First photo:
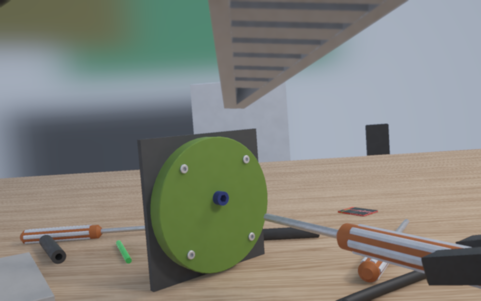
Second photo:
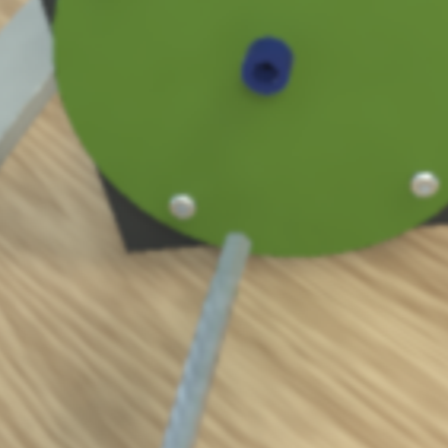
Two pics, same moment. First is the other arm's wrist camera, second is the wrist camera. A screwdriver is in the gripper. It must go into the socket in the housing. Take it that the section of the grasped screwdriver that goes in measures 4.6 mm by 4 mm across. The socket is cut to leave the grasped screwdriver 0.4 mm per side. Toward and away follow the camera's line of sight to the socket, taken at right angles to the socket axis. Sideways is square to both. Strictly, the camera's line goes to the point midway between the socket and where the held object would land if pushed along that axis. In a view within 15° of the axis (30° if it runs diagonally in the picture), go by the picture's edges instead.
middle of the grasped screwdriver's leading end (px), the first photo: [266, 216]
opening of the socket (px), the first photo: [223, 198]
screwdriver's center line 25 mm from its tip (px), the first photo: [295, 224]
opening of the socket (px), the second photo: [265, 73]
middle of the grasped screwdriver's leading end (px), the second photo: [238, 242]
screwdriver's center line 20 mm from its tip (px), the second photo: [211, 331]
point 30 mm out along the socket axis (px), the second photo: [238, 168]
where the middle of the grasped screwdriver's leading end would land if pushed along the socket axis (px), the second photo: [272, 106]
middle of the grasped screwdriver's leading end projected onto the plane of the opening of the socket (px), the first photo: [224, 209]
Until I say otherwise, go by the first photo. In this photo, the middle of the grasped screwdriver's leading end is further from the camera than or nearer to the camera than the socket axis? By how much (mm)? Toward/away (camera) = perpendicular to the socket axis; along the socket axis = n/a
2.2 mm further
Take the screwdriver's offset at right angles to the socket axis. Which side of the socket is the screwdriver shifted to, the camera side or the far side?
The far side, 2.2 mm.
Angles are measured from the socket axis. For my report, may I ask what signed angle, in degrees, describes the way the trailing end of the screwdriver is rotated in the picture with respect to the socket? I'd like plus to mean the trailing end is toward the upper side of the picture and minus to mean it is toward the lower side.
-2°
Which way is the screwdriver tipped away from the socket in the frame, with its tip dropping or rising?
rising
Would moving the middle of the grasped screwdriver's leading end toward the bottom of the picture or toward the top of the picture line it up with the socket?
up
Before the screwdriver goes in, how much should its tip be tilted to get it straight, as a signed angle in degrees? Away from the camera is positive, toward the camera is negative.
-3°
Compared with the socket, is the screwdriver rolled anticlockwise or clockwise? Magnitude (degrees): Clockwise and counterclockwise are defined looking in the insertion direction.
Unclear from this view: somewhere between 5° clockwise and 28° anticlockwise. A closer look or another angle would help.
